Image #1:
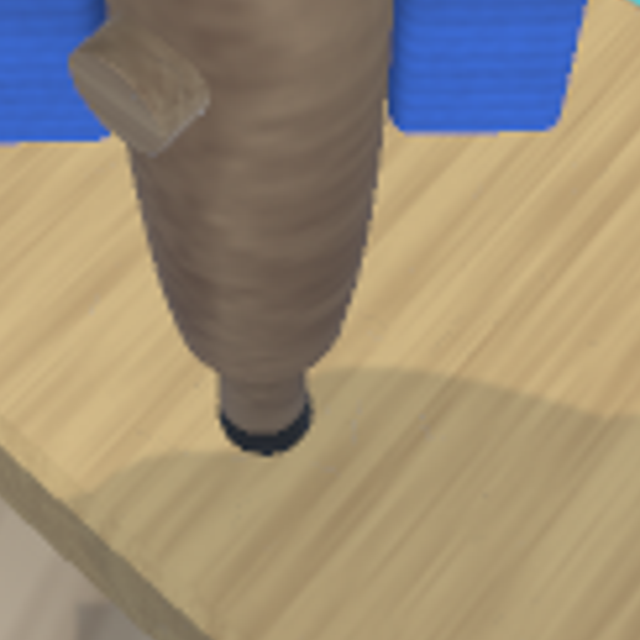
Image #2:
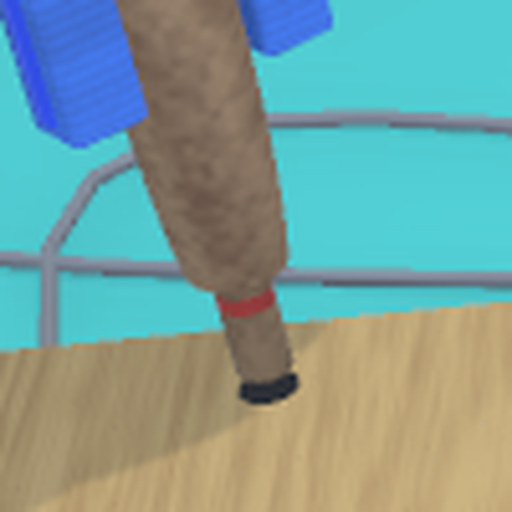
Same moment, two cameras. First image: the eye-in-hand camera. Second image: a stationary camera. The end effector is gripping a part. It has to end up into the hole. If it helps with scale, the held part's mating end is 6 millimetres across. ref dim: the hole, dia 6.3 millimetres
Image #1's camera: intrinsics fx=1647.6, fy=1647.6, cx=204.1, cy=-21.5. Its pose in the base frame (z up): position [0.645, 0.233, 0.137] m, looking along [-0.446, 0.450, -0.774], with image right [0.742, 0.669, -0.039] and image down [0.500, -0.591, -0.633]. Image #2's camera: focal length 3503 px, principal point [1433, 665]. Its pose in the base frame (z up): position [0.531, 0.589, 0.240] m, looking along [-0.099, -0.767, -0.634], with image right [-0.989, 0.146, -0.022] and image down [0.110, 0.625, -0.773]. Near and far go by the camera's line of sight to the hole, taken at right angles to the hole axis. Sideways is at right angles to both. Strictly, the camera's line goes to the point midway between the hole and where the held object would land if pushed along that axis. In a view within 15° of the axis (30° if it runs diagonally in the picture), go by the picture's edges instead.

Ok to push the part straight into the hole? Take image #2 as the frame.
Yes. It's lined up and straight, so guide it straight in.
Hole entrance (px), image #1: [265, 409]
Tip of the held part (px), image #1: [262, 393]
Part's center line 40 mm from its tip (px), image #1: [250, 33]
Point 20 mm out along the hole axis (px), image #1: [262, 264]
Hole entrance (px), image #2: [268, 387]
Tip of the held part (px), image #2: [265, 367]
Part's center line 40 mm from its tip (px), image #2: [170, 29]
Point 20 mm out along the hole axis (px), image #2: [223, 225]
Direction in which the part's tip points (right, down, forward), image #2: [0.02, 0.77, 0.63]
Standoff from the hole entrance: 2.4 mm
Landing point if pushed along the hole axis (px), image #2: [270, 386]
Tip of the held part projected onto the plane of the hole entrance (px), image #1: [263, 409]

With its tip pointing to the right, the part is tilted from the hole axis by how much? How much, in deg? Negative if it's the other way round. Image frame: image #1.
0
